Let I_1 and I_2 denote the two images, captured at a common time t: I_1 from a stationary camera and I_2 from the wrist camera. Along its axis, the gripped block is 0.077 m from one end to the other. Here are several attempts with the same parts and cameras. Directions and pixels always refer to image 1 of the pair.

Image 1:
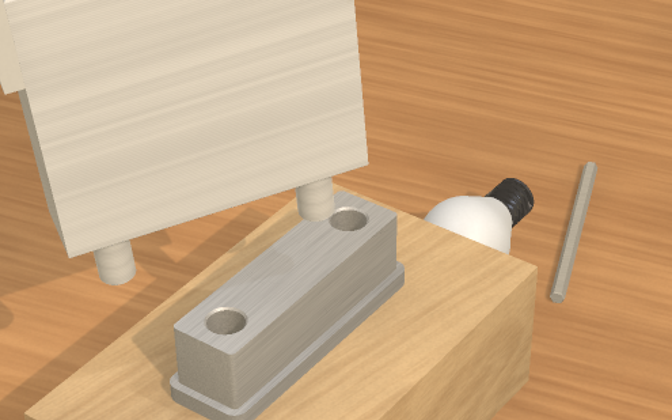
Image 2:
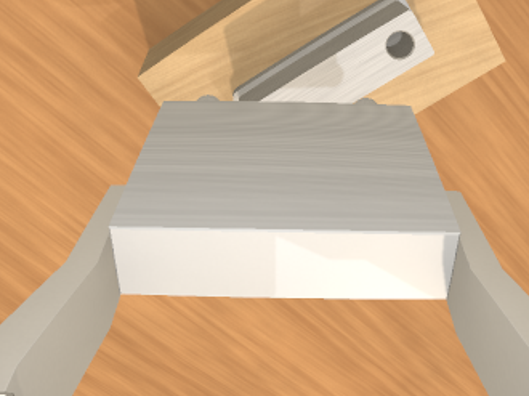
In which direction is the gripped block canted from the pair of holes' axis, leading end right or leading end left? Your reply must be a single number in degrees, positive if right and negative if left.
4

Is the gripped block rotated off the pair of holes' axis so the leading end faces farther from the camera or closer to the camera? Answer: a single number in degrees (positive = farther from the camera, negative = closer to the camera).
4

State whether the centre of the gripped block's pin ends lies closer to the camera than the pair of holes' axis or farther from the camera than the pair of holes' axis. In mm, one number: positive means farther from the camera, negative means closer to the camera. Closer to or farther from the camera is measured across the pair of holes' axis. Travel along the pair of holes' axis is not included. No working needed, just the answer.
-7.9

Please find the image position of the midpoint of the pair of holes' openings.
[289, 268]

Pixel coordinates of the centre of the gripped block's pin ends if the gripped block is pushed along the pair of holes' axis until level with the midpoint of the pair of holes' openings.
[221, 293]

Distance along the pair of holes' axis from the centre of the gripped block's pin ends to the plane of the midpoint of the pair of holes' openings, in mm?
14.1 mm

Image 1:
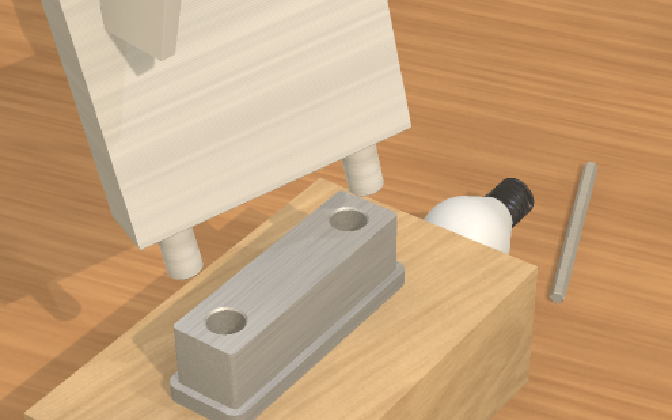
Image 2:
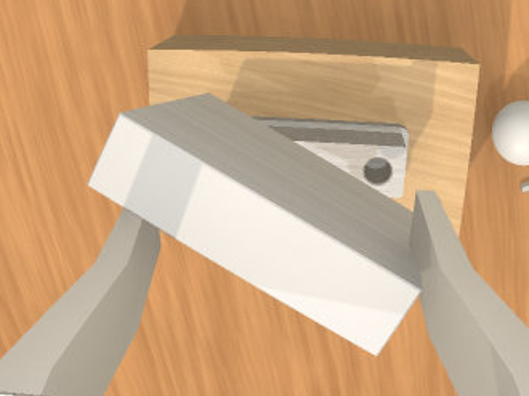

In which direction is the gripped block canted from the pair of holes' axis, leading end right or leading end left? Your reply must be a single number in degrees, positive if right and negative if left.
10

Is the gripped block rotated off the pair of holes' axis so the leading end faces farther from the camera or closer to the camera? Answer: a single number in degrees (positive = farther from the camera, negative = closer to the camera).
-2

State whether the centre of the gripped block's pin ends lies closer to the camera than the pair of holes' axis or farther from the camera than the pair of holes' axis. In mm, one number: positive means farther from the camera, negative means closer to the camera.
2.3

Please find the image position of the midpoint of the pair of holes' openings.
[289, 268]

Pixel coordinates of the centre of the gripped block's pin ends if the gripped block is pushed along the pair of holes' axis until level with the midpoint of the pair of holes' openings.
[278, 262]

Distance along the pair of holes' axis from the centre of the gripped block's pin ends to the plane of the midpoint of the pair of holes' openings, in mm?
9.6 mm

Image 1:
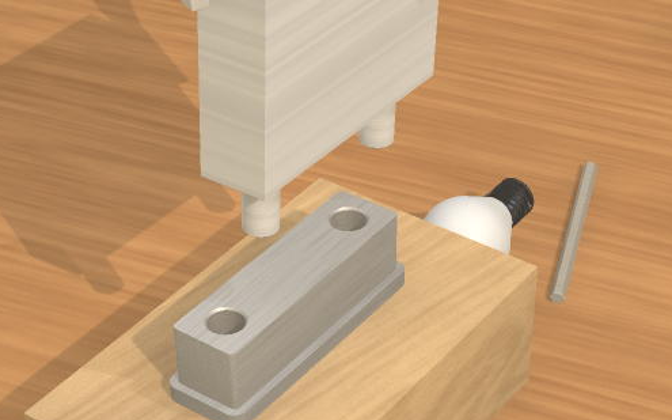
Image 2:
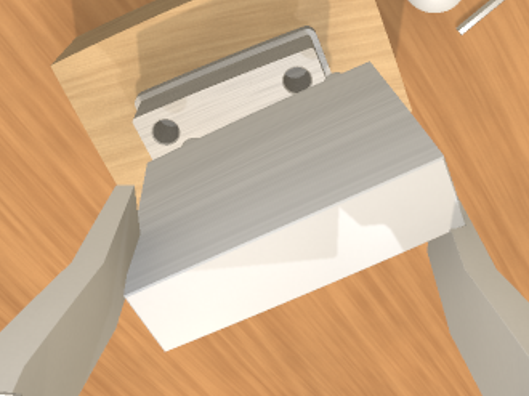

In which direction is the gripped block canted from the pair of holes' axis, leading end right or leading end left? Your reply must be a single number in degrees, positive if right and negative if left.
-2

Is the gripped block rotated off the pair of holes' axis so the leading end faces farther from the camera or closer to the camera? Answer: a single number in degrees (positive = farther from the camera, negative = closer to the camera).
-3

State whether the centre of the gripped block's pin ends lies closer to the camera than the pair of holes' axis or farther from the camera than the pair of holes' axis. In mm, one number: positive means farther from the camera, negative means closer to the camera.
8.3

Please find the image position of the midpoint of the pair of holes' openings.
[289, 268]

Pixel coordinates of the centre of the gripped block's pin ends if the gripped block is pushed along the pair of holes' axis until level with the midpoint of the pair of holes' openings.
[321, 245]

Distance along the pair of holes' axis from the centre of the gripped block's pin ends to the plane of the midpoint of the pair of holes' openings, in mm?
17.2 mm

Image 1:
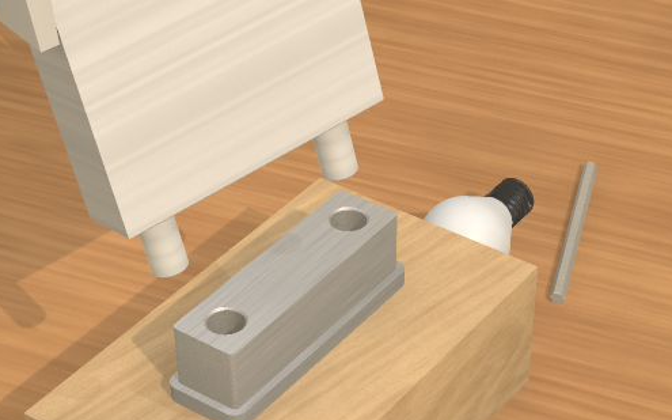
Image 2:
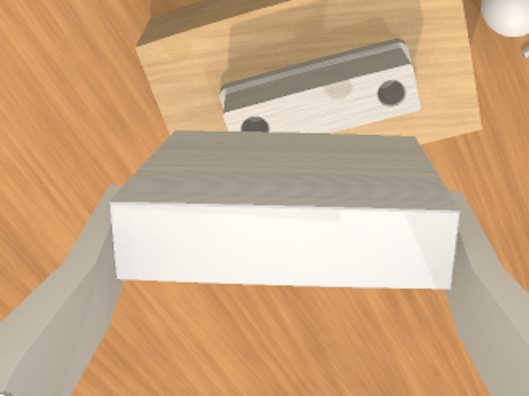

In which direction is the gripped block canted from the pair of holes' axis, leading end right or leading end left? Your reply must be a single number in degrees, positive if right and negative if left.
12

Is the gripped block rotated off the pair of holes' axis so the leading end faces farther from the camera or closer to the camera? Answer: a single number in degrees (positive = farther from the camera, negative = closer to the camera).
-8

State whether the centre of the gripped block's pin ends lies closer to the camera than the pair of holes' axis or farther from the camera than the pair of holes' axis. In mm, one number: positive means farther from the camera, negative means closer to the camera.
-8.3

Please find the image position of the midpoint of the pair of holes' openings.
[289, 268]

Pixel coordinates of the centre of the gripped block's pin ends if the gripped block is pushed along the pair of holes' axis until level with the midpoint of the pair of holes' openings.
[261, 292]

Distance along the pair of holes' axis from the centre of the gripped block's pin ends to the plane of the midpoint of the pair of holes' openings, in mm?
19.7 mm
